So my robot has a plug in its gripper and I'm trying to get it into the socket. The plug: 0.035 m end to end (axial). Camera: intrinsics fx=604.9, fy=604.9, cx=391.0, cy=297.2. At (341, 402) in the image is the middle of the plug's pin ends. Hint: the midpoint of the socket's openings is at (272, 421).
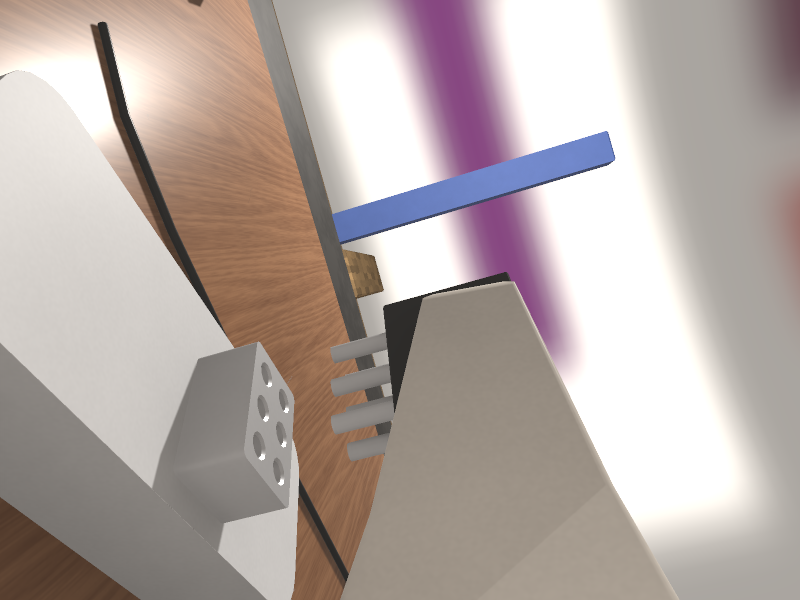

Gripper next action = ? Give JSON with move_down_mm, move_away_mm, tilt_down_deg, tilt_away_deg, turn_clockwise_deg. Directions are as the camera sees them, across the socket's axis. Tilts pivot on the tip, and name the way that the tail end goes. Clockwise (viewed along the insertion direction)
{"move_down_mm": 0.2, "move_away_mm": -0.1, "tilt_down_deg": 0, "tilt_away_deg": 0, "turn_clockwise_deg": 0}
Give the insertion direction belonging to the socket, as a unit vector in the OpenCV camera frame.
[-0.95, 0.27, 0.13]
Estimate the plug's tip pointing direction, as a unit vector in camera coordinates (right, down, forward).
[-0.96, 0.27, 0.12]
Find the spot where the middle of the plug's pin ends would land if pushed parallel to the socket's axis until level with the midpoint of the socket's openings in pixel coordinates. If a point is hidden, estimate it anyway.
(272, 420)
